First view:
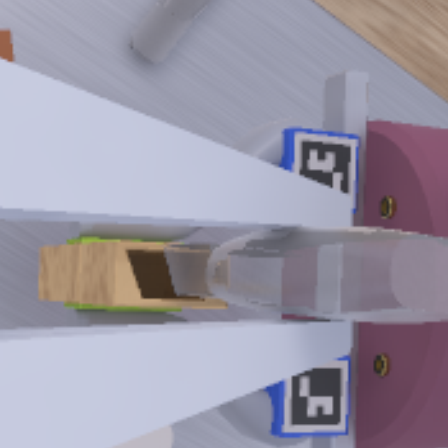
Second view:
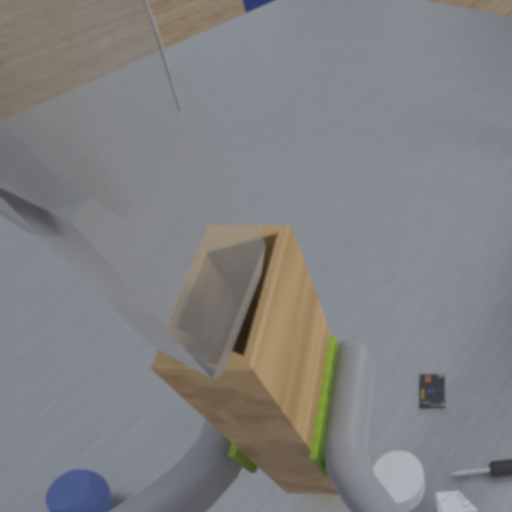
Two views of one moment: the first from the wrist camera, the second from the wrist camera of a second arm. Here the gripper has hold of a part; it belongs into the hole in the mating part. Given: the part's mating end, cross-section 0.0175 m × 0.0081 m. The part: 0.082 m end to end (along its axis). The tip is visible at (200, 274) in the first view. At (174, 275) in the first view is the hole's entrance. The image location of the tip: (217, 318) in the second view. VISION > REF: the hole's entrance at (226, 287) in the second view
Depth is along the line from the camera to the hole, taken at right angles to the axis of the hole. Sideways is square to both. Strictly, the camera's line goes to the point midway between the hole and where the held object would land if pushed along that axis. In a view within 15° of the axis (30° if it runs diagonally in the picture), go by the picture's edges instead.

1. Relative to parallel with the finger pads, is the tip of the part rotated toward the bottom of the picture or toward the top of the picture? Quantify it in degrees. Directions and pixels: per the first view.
0.1° up
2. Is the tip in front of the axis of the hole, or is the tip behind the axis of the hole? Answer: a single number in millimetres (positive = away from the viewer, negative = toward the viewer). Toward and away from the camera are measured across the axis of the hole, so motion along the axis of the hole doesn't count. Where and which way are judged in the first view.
5
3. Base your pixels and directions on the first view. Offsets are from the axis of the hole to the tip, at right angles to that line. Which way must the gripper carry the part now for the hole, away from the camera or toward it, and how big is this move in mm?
Toward the camera, 5 mm.
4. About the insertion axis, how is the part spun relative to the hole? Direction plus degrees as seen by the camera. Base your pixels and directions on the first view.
CW 4.4°
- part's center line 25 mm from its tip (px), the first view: (255, 274)
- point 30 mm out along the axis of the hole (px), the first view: (238, 276)
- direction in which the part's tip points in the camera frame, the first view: [-0.49, 0.00, 0.87]
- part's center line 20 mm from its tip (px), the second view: (124, 189)
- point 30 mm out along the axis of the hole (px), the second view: (74, 44)
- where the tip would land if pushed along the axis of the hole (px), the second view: (218, 321)
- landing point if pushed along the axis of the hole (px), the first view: (199, 274)
